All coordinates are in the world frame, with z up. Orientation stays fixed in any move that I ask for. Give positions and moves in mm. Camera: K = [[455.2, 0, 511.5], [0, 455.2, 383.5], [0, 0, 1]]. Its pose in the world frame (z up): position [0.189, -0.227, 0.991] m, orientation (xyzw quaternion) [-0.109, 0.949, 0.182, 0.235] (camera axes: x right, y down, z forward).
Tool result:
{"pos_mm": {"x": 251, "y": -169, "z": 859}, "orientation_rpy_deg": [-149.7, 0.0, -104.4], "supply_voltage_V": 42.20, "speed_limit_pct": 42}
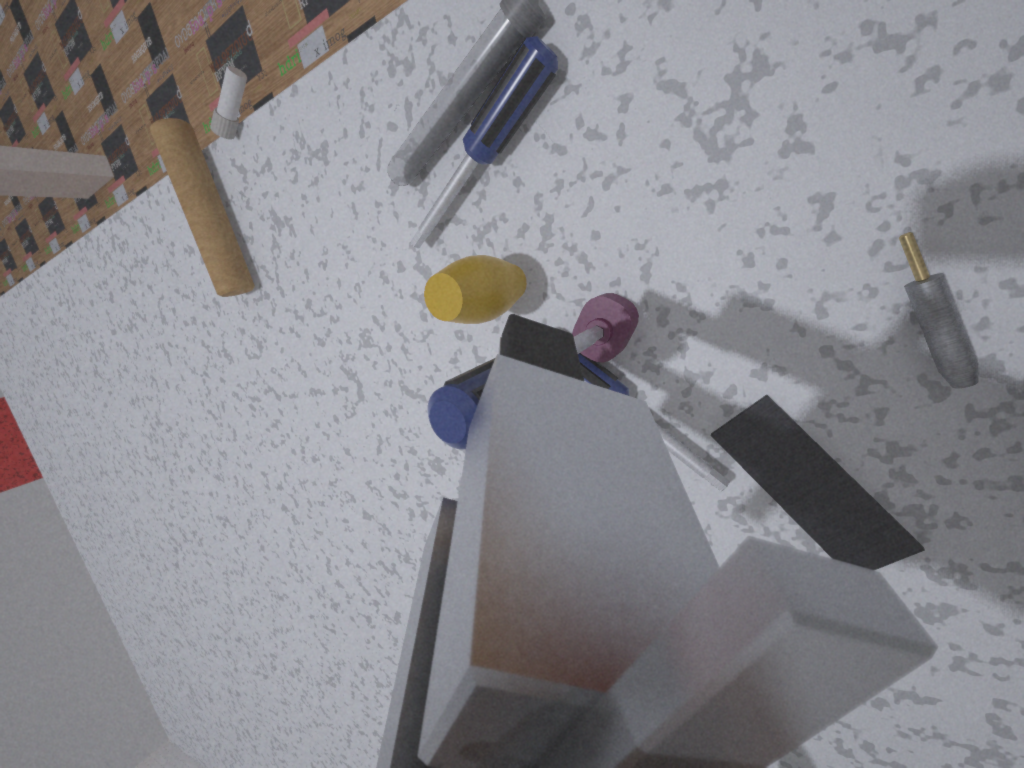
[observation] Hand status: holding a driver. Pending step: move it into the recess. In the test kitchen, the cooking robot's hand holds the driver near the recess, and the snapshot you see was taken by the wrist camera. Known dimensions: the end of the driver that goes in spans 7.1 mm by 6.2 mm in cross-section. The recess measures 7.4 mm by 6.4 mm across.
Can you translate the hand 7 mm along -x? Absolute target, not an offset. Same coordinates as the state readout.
{"x": 244, "y": -169, "z": 859}

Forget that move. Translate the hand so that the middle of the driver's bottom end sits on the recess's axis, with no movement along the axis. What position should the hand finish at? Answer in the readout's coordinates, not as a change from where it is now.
{"x": 251, "y": -169, "z": 859}
